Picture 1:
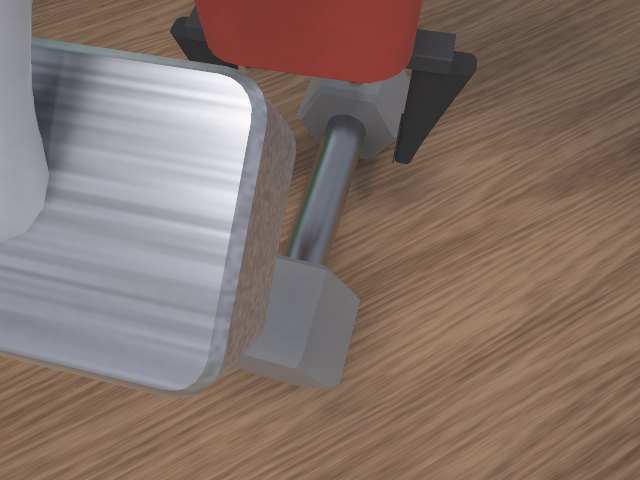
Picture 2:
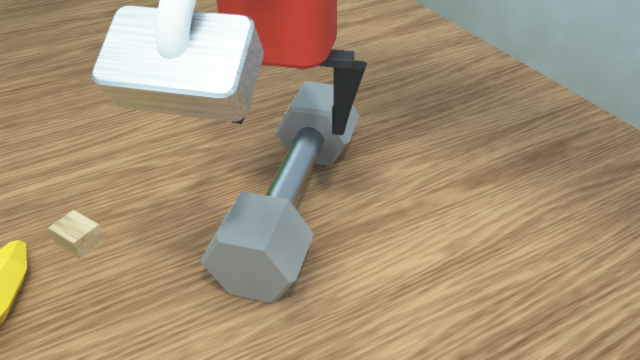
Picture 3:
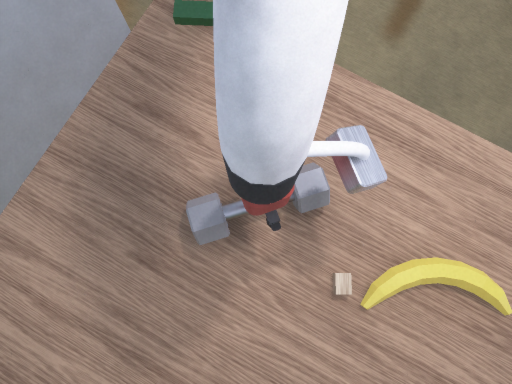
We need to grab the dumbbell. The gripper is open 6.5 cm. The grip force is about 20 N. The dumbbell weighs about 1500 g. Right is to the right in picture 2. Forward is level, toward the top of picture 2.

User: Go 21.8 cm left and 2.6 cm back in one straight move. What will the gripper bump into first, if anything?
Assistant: Nothing
